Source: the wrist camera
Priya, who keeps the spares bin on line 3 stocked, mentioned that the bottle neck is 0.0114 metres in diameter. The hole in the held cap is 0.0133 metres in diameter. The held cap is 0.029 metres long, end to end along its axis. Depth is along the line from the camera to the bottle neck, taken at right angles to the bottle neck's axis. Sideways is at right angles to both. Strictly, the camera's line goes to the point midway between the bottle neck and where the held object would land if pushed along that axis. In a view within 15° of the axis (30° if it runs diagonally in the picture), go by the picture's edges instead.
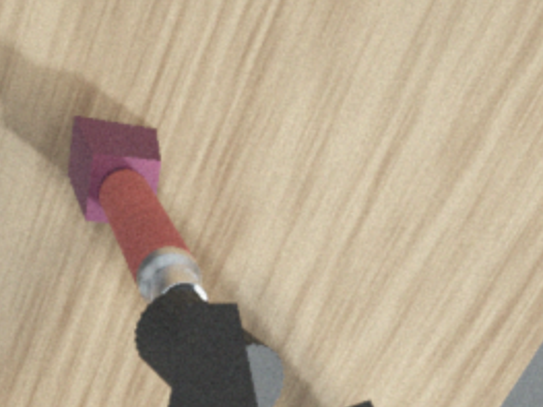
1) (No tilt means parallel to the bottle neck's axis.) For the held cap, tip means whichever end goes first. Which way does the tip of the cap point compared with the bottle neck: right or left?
Left
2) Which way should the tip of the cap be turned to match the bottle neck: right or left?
Right
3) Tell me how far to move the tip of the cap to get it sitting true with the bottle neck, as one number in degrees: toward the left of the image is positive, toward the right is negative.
-14°
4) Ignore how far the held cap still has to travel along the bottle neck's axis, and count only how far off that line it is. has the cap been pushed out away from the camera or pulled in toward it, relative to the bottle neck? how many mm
pushed out away from the camera, 2 mm
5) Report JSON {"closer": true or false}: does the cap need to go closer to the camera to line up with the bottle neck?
{"closer": true}
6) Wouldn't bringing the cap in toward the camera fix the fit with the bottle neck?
Yes
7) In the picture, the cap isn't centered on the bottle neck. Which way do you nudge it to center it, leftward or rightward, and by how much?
Rightward, 4 mm
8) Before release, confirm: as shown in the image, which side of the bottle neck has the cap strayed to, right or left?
Left
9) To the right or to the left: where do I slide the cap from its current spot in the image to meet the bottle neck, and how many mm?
To the right, 4 mm
